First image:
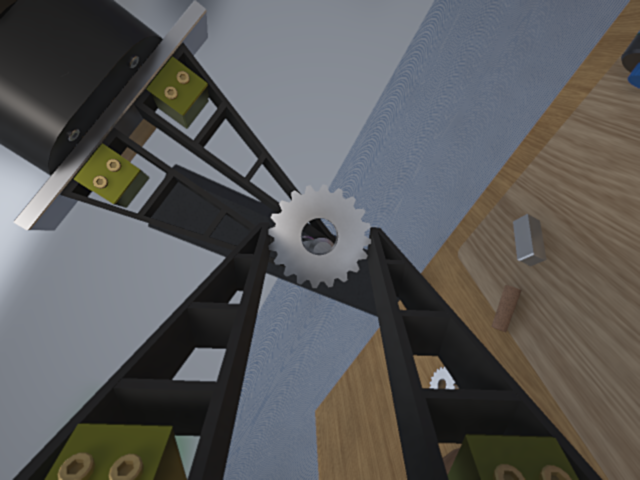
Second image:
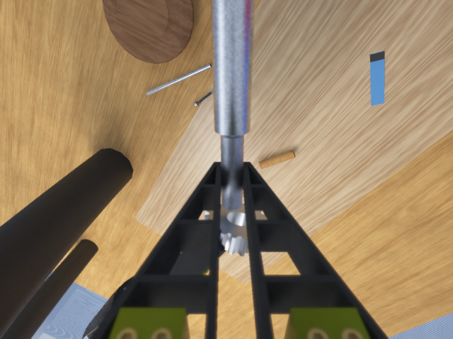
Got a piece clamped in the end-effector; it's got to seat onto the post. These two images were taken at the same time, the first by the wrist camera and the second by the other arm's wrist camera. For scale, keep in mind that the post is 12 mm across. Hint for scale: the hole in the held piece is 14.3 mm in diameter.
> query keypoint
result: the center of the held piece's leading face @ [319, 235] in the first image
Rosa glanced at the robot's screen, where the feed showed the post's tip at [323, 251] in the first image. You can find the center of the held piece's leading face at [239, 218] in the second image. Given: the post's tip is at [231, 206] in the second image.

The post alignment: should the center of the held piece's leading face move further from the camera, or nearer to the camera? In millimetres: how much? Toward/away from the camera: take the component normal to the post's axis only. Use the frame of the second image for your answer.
6 mm further
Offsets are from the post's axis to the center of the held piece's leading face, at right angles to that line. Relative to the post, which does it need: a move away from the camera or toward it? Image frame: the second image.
away
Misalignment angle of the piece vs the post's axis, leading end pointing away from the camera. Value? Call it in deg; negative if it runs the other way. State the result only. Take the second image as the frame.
6
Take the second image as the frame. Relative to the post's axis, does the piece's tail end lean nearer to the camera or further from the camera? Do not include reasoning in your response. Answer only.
nearer
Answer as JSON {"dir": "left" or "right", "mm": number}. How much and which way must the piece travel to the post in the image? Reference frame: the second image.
{"dir": "left", "mm": 4}
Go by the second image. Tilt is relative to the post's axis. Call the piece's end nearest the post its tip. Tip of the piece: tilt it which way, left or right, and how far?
10° to the left
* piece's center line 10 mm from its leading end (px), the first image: [319, 236]
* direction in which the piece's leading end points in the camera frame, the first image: [-0.02, -0.05, 1.00]
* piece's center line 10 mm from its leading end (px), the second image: [236, 233]
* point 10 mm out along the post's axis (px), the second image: [231, 220]
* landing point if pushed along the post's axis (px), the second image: [239, 212]
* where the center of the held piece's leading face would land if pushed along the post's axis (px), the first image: [317, 236]
